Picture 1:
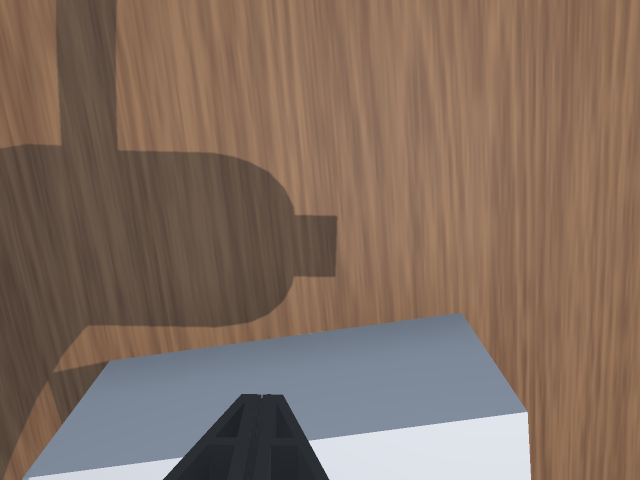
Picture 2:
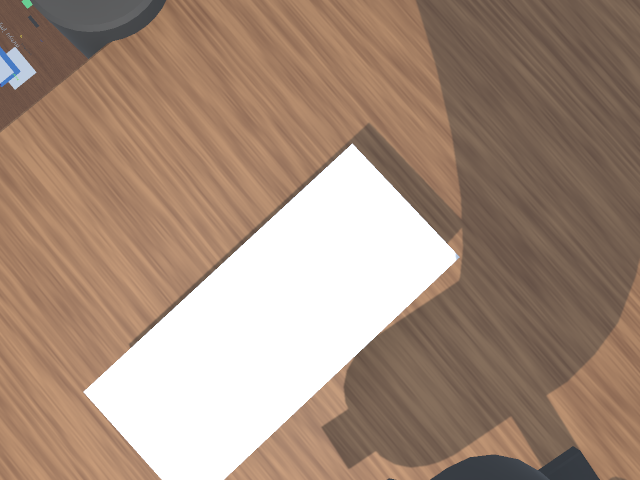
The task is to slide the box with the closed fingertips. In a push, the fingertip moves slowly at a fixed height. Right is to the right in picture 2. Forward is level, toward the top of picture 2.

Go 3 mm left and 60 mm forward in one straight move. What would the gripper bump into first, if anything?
Nothing
